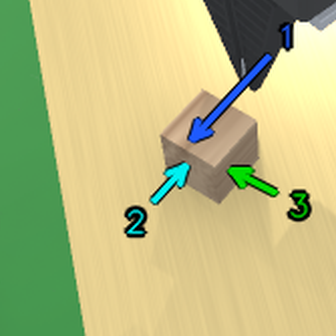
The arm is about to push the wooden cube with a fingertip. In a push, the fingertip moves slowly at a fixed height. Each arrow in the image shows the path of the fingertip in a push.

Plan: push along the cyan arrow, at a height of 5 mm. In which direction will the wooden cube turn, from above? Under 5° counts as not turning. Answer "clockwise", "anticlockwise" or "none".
clockwise
